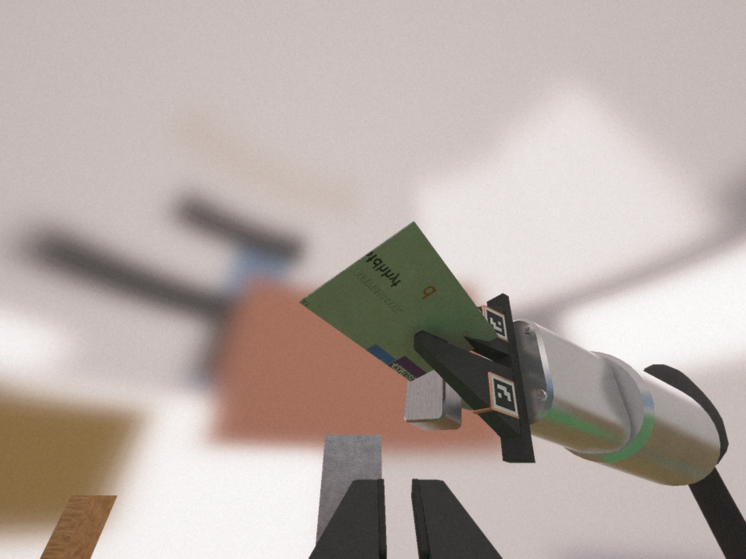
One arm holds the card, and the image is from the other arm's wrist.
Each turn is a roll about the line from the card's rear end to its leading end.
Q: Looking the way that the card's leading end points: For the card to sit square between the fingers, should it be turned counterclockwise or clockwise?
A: counterclockwise

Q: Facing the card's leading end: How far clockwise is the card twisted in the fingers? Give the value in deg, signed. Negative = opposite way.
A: -21.3

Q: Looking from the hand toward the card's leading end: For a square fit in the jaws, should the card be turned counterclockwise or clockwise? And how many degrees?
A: 21.3° counterclockwise

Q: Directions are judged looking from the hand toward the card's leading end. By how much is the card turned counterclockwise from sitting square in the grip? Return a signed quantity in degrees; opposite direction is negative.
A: -21.3
